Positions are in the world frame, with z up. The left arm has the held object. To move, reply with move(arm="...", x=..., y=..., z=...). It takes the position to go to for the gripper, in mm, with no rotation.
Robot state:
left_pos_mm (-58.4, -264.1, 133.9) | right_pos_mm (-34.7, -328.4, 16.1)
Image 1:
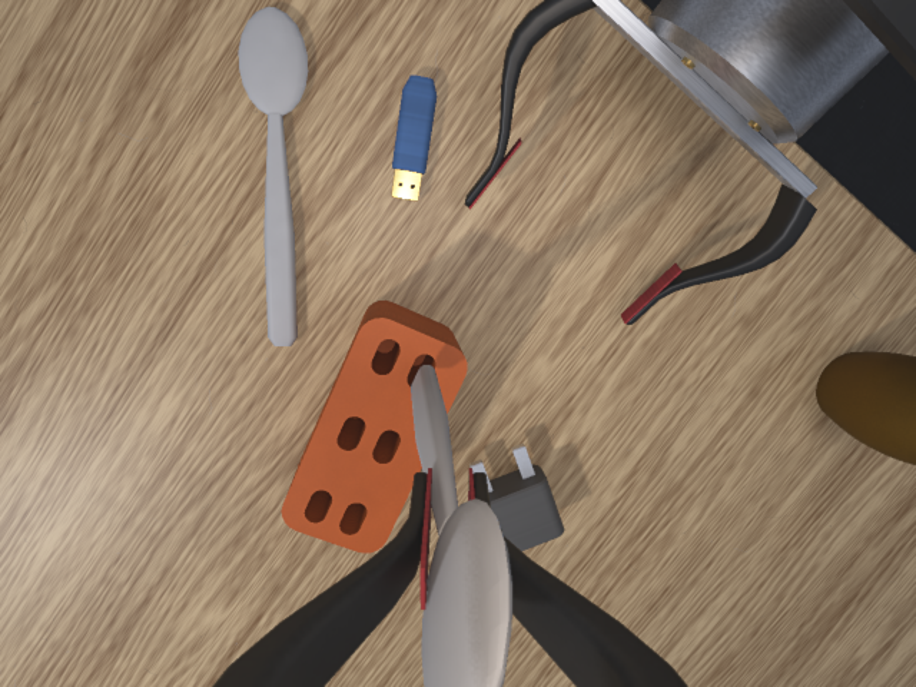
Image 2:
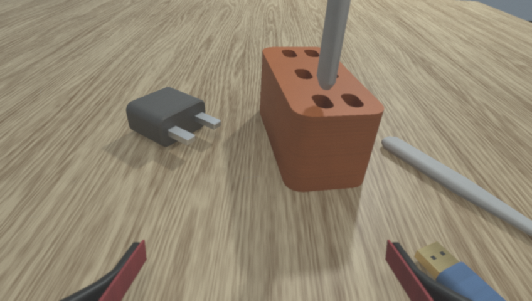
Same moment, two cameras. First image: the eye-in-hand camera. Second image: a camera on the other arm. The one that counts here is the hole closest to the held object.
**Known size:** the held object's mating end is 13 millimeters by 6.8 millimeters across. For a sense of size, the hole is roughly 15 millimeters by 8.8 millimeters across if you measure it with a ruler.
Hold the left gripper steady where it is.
move(arm="left", x=-58.4, y=-264.1, z=133.9)
